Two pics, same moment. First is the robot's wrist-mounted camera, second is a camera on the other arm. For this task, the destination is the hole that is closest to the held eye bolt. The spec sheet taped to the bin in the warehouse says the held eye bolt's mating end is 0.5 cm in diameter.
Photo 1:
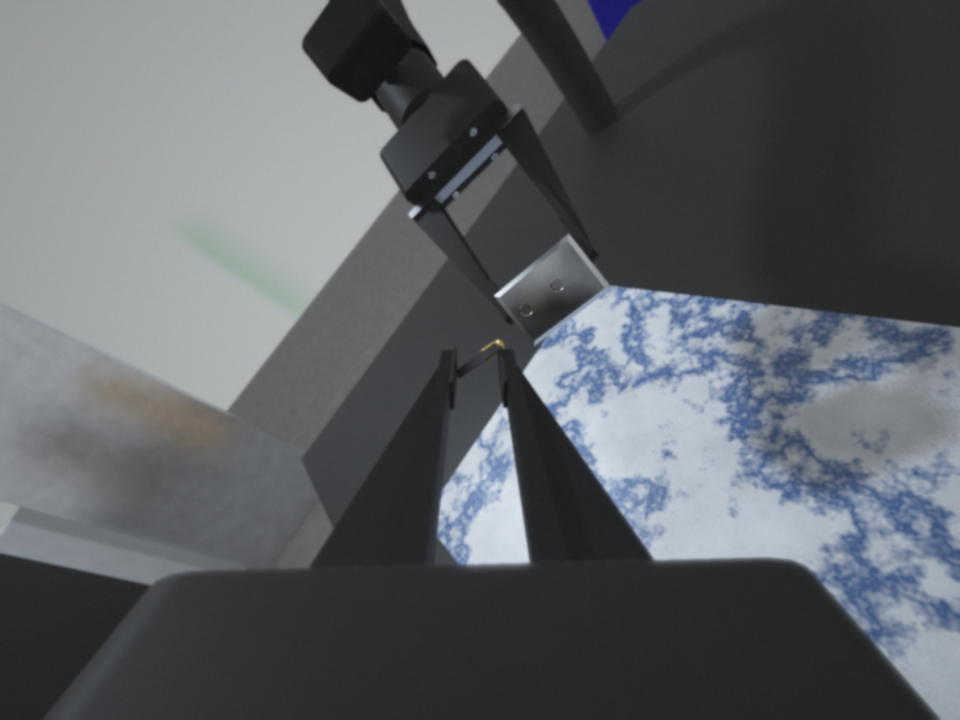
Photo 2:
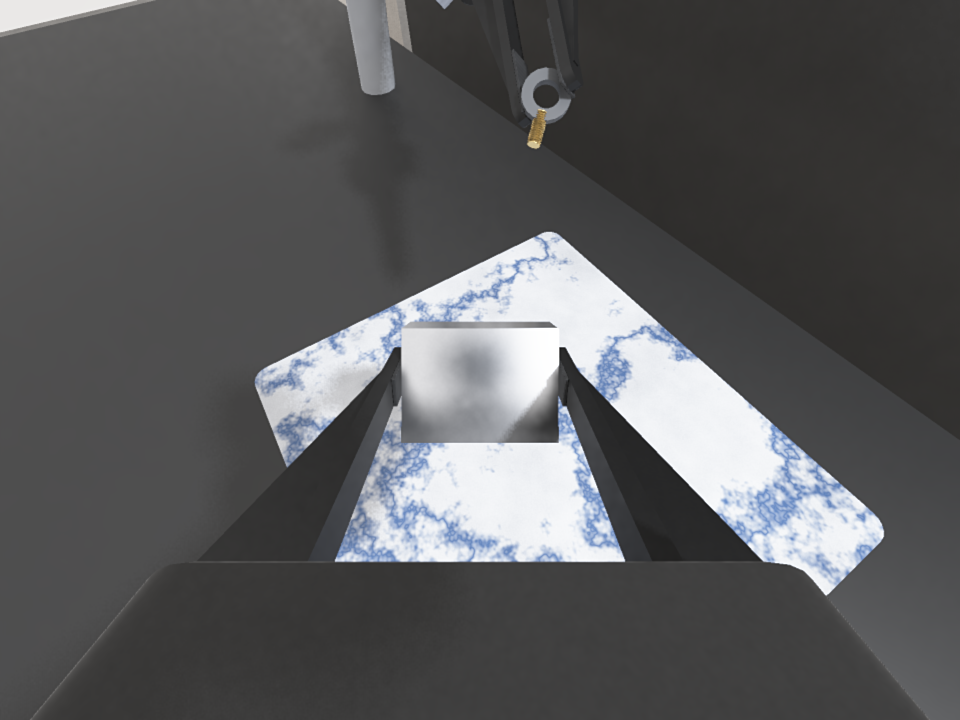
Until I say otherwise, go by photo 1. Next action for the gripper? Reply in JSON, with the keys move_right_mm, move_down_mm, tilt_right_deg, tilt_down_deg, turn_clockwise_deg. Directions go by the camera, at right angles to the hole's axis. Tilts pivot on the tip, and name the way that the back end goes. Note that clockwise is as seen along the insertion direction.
{"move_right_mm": 2.1, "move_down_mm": -4.0, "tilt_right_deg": 15, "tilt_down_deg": -5, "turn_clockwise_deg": 0}
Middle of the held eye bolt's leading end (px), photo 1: (499, 345)
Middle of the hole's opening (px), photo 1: (526, 309)
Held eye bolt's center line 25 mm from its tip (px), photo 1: (466, 368)
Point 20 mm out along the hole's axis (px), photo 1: (521, 315)
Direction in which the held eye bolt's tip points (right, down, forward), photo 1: [0.47, -0.33, 0.82]
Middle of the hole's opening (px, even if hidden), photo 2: (522, 325)
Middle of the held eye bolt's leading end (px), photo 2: (533, 145)
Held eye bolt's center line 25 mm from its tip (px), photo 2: (551, 74)
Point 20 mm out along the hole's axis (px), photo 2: (522, 269)
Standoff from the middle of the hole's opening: 0.0655 m
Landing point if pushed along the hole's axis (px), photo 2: (533, 326)
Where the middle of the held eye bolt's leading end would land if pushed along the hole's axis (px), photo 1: (522, 316)

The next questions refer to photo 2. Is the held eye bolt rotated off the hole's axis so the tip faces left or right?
Left

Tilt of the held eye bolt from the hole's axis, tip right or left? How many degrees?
Left, 15 degrees

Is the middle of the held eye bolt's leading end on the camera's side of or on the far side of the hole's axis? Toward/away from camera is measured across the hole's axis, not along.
Far side

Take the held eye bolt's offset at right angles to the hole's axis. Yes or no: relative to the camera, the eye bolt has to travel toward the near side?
Yes
